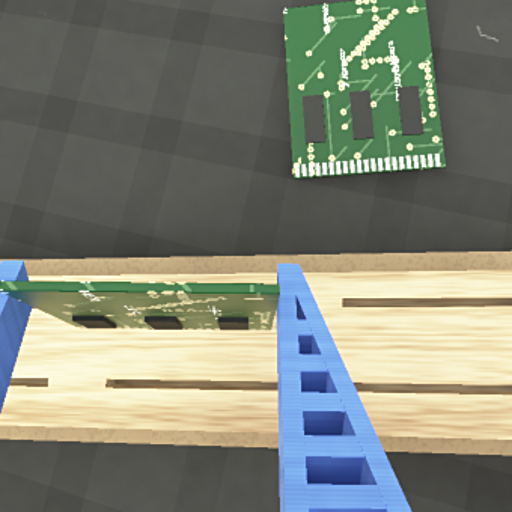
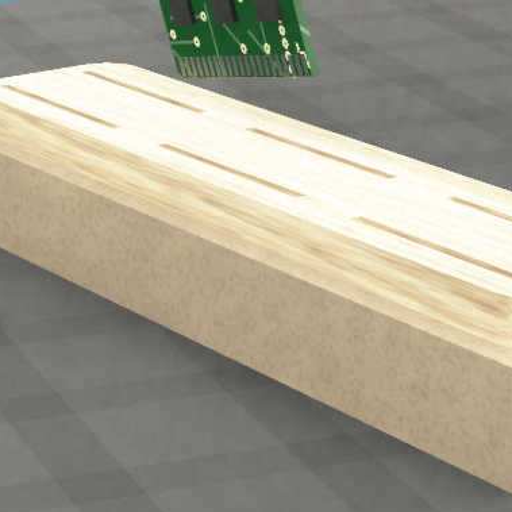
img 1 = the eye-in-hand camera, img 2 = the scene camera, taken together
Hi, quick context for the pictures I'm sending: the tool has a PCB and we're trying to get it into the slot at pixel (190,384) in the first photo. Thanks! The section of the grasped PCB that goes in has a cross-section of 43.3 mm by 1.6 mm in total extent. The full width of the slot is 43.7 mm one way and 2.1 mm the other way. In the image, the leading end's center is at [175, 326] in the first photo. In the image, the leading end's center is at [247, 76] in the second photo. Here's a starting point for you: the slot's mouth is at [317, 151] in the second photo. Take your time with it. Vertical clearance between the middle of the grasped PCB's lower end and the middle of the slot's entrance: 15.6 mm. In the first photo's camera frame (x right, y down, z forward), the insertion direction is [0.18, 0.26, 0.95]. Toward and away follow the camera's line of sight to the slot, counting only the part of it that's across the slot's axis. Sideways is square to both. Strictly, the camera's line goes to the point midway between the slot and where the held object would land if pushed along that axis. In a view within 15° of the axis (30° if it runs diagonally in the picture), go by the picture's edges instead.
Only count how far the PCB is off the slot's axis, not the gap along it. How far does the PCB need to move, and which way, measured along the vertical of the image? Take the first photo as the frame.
14 mm toward the bottom
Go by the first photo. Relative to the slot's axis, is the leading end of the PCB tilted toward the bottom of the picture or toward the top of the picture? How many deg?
down, 5°
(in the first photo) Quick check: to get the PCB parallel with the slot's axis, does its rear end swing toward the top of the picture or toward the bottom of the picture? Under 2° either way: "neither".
down
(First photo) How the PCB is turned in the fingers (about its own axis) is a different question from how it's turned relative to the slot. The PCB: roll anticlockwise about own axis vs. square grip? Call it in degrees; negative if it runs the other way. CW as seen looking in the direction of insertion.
0
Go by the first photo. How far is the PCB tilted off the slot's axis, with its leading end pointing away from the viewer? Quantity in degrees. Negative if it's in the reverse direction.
13
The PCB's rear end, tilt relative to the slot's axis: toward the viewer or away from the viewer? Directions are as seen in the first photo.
toward
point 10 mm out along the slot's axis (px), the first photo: [179, 390]
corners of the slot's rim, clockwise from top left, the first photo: [106, 379], [279, 381], [280, 391], [105, 388]
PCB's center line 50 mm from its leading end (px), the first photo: [143, 291]
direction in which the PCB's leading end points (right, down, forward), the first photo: [-0.01, 0.41, 0.91]
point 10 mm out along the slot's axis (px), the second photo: [317, 96]
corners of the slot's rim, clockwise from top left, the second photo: [244, 128], [253, 127], [397, 176], [387, 178]
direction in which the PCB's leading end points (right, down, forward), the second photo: [0.26, 0.94, 0.24]
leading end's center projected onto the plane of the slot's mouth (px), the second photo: [248, 164]
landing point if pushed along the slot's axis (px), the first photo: [194, 323]
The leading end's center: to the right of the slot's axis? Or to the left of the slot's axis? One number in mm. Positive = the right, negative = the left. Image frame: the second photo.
-12
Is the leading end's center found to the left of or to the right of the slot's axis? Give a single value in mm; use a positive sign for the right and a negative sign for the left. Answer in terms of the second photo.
-12
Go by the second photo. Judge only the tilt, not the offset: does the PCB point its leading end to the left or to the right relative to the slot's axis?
right
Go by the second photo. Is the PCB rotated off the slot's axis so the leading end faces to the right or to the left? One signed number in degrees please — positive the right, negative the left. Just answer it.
13
